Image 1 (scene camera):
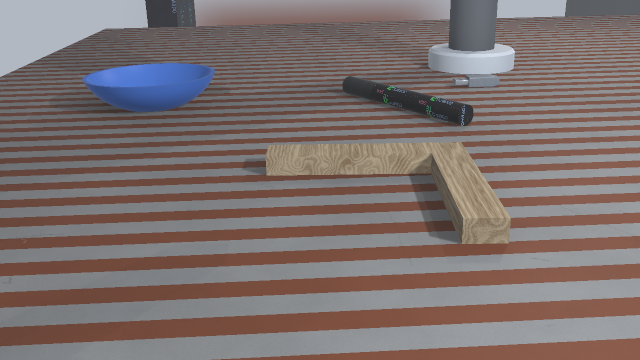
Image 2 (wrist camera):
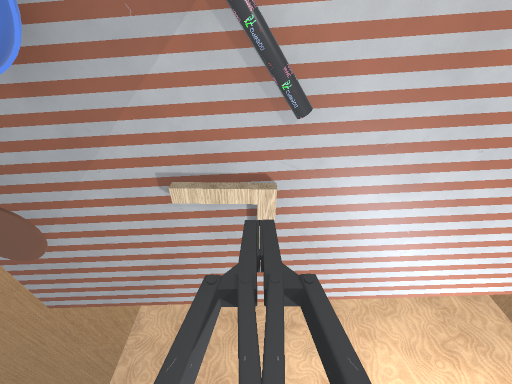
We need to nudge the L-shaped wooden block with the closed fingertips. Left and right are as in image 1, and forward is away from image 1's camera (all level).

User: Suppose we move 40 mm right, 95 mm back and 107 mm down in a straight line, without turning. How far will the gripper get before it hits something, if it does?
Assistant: All the way
